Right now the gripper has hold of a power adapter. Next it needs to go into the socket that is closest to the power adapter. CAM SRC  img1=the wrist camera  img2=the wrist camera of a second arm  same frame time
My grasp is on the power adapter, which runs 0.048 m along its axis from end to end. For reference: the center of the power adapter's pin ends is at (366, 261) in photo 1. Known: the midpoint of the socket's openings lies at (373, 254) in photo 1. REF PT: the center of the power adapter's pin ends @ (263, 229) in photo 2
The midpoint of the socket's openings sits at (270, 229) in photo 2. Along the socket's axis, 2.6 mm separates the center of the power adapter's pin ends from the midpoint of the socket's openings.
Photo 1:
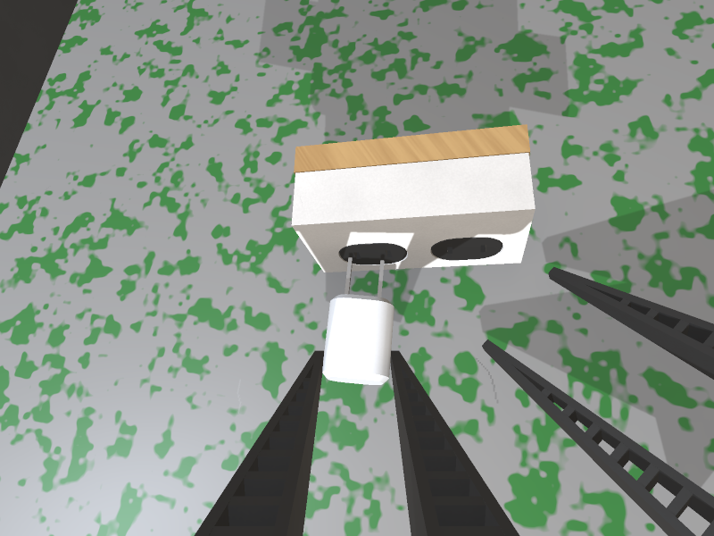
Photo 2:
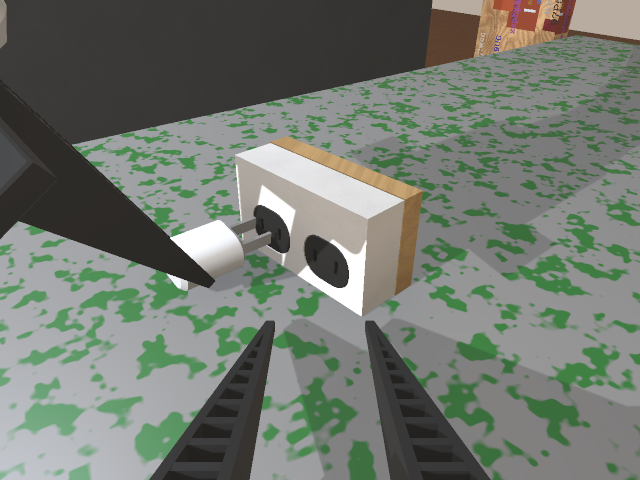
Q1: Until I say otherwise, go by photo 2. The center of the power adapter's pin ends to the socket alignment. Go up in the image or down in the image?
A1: Down

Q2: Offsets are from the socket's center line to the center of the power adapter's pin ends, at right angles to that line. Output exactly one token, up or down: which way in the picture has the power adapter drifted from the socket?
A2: up

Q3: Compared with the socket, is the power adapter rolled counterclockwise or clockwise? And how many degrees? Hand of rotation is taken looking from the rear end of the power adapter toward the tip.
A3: 11.0 degrees clockwise

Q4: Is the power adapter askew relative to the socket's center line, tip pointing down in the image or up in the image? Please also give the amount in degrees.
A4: 1.8 degrees down

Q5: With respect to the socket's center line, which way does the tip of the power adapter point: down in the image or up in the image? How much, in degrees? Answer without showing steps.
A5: 1.8 degrees down

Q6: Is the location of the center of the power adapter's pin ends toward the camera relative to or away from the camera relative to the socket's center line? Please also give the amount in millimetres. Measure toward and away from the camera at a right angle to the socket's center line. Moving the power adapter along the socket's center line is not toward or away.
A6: 2 mm away

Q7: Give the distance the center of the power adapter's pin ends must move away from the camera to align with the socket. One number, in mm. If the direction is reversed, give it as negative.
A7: -2

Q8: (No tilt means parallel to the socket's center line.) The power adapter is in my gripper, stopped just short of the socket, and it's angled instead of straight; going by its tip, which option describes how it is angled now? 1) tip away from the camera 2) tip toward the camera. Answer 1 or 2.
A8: 2

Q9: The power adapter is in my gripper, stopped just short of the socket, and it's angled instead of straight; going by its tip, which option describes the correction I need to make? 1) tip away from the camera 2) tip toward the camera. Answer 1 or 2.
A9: 1
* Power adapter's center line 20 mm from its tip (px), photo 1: (361, 309)
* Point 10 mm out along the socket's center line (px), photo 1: (372, 278)
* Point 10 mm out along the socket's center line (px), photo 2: (253, 237)
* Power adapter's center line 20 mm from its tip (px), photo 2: (226, 244)
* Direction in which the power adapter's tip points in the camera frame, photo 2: [0.77, -0.35, 0.53]
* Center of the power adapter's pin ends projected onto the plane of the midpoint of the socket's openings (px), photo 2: (267, 227)
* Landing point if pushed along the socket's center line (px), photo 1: (366, 255)

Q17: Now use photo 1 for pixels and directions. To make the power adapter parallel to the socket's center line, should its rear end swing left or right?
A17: Right

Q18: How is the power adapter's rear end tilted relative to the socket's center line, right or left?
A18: Left
